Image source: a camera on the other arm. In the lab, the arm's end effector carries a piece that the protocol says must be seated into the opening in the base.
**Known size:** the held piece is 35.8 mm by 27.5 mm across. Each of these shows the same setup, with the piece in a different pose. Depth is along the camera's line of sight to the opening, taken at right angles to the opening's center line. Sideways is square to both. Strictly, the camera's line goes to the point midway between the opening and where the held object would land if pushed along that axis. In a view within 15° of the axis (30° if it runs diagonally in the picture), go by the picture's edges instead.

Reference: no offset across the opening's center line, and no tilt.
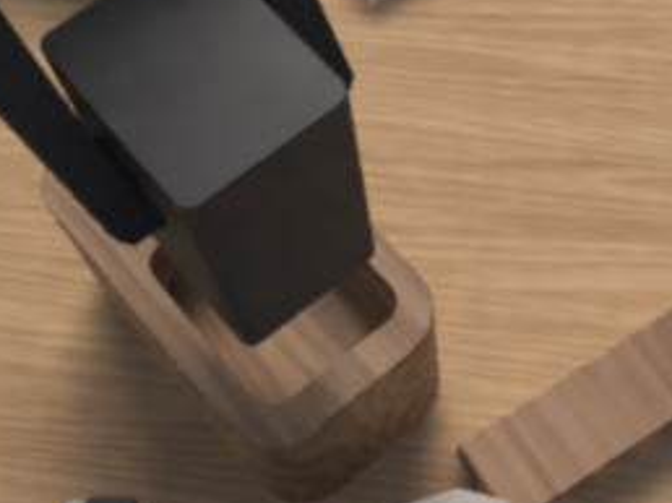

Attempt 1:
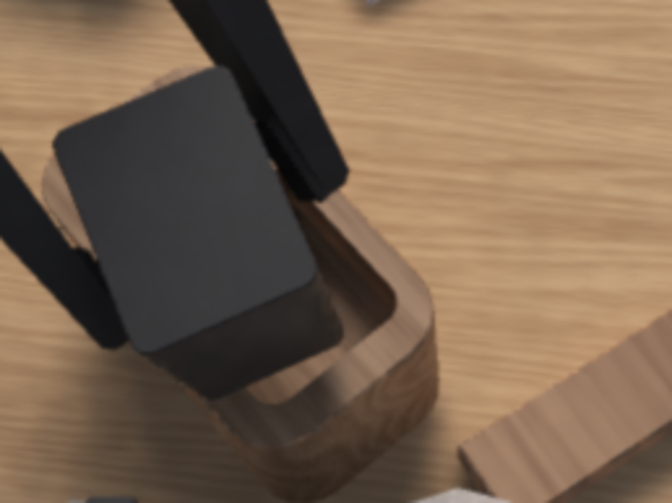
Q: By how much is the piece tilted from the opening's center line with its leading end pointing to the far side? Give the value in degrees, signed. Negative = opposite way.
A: 10.7
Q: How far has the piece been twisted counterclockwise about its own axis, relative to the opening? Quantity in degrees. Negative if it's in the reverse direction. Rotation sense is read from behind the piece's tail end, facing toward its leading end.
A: -16.2
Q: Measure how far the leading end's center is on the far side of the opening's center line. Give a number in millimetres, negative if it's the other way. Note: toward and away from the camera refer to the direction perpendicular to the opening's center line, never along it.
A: -1.5
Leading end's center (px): (238, 283)
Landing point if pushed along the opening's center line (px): (245, 299)
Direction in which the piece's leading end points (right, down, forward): [0.01, 0.22, 0.97]

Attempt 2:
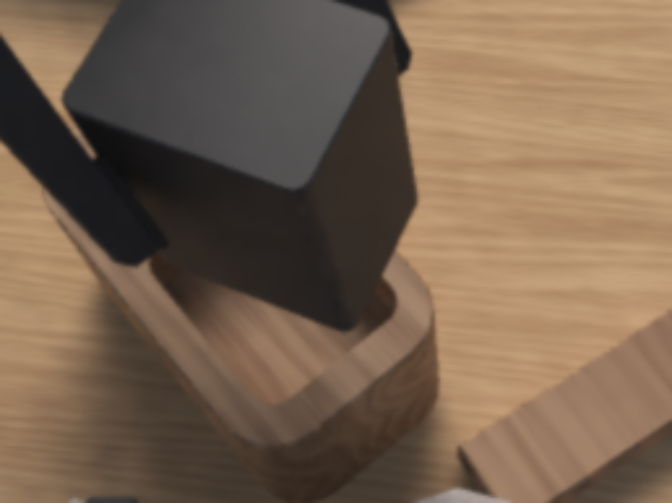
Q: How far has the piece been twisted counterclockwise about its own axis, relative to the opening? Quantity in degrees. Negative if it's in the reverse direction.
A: 25.9
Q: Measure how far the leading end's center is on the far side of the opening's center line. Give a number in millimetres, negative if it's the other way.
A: -4.6
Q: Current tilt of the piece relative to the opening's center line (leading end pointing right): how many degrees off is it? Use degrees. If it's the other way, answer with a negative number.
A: 2.0
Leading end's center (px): (290, 226)
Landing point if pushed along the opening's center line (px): (310, 292)
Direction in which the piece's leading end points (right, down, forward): [0.07, 0.40, 0.92]

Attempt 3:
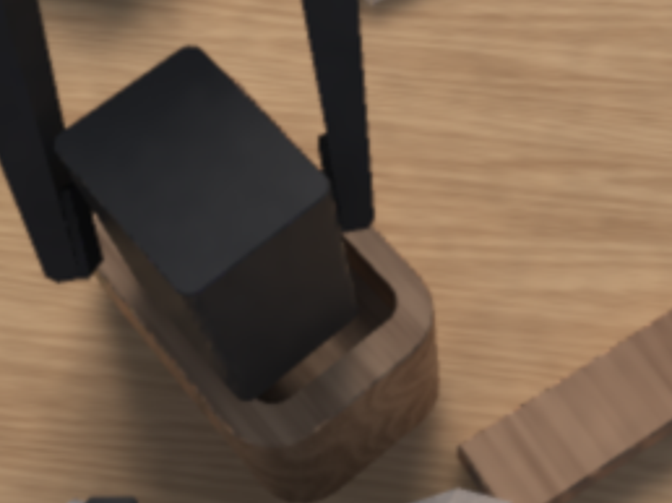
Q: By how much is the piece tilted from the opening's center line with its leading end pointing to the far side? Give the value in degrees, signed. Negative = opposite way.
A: 0.0
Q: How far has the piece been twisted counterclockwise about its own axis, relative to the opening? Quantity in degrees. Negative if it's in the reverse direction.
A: 0.8
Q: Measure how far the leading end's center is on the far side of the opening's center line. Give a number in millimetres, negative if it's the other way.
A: 0.0
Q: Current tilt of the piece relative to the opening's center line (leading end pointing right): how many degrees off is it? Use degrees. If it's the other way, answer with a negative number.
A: 0.0
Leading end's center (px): (245, 291)
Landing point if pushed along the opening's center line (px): (245, 292)
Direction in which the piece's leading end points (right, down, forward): [0.04, 0.40, 0.91]
